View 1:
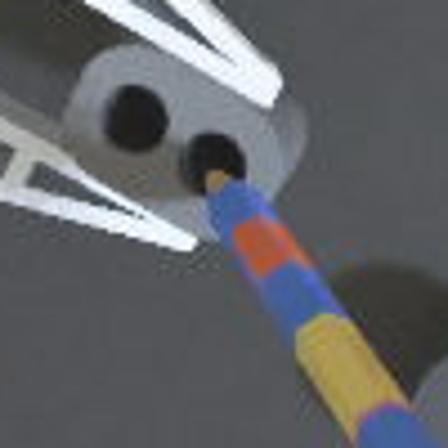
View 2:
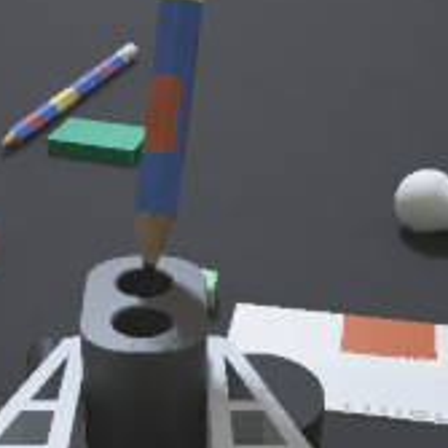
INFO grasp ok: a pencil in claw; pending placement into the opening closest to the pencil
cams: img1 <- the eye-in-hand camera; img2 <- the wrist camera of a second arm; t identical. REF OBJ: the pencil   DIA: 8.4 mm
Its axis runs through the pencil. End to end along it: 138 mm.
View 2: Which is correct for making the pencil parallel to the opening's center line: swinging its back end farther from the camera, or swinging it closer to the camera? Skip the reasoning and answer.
Closer
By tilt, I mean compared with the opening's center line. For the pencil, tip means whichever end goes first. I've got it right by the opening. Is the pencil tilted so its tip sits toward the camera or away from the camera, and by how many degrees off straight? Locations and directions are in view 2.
Tip toward the camera, 32°
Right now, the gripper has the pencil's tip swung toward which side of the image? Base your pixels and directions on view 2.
Left
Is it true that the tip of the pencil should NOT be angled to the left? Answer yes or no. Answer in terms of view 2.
yes
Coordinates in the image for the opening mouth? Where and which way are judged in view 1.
[211, 165]
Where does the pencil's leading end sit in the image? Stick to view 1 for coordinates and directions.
[208, 168]
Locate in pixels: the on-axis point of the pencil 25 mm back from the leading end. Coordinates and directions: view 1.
[265, 252]
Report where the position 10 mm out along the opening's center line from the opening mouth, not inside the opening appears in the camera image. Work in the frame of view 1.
[203, 171]
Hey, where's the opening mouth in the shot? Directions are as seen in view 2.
[144, 281]
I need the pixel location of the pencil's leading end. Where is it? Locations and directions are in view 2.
[147, 280]
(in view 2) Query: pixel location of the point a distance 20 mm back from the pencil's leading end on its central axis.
[161, 165]
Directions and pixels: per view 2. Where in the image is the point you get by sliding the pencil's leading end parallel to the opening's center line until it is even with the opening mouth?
[147, 282]
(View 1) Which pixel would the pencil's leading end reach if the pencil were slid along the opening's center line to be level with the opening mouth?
[208, 168]
